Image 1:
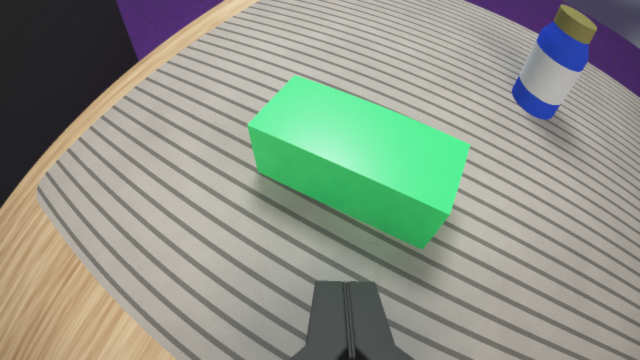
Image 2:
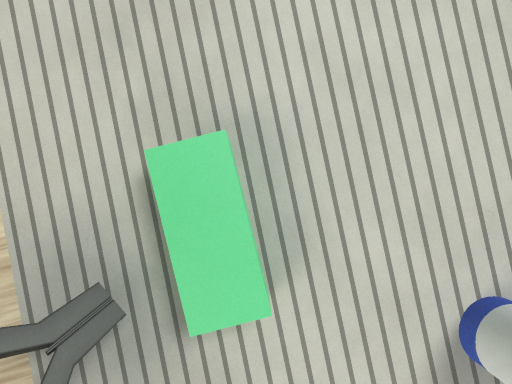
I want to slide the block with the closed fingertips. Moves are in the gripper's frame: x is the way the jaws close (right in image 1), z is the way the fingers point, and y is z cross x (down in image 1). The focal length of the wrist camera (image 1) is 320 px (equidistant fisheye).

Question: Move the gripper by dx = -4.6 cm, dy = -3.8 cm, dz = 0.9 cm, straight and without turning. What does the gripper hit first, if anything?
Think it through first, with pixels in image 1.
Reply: Path of the gripper's tip: (343, 305) to (213, 193)
Height above the table: 1.3 cm to 3.8 cm
Nothing is in the way.
Answer: Nothing
